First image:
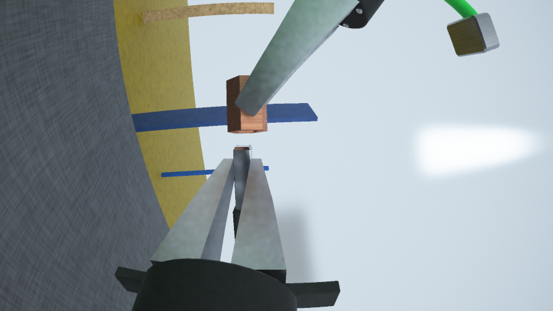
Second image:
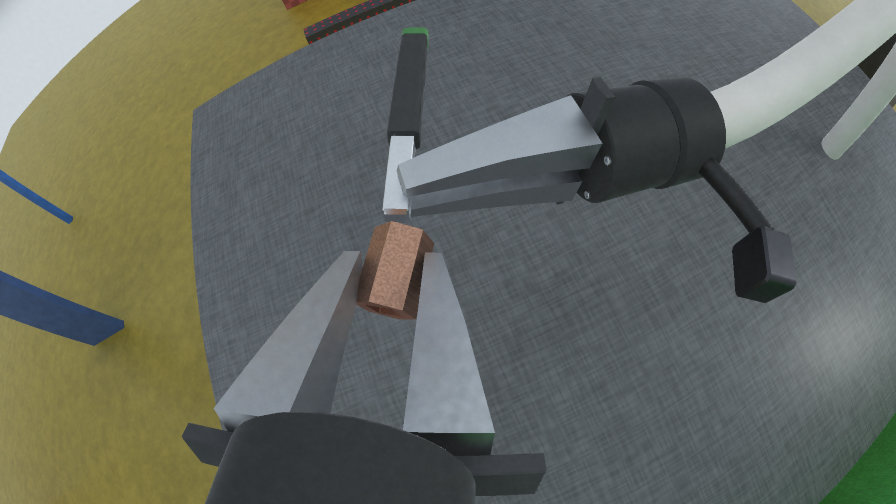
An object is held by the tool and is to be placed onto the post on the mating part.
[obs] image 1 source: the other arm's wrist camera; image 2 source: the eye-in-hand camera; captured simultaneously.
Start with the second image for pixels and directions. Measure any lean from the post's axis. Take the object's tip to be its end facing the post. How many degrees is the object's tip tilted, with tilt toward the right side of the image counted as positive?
10.5°
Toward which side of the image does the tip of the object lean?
Right
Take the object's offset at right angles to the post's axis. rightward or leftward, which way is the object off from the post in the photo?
rightward
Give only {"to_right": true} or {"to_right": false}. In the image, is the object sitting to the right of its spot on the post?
{"to_right": true}
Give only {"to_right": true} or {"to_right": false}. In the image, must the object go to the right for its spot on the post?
{"to_right": false}
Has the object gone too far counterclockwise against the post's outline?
Yes
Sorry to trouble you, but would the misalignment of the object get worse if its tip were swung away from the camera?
No
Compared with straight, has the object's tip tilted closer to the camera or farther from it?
Closer to the camera.
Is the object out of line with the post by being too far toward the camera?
Yes
